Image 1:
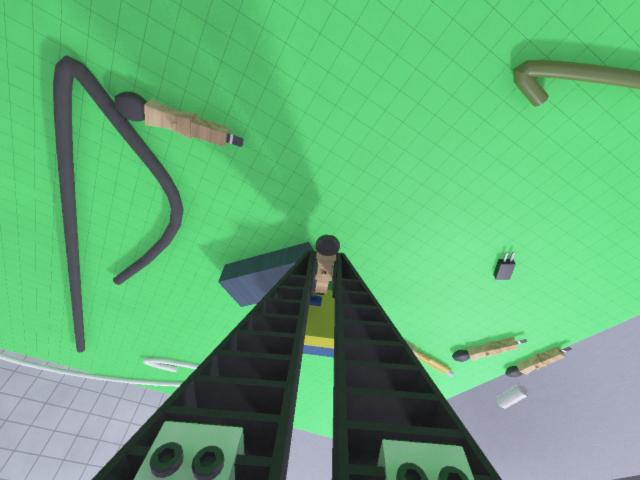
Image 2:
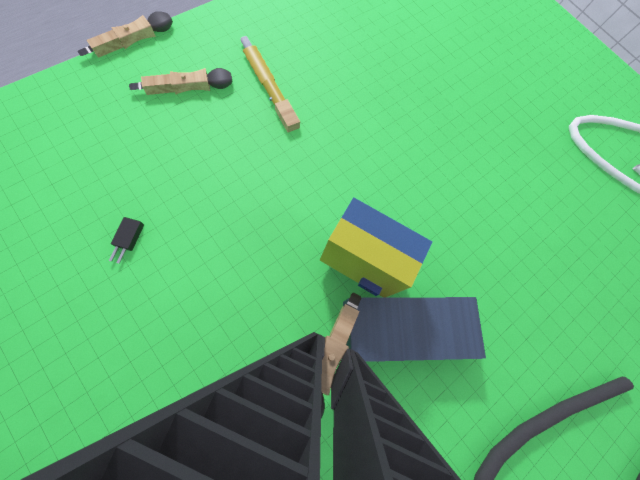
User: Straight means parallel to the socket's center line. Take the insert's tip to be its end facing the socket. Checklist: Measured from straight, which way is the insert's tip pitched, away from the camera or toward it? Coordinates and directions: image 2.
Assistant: The tip is pitched 8° away from the camera.
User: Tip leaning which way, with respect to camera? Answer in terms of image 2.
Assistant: Away from the camera.
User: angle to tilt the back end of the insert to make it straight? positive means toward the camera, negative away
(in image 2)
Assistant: -8°
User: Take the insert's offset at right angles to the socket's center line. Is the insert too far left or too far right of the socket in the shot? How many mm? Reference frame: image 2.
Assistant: Left, 3.2 mm
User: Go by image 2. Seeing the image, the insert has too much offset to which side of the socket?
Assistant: The left
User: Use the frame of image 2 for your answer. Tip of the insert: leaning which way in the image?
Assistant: Left
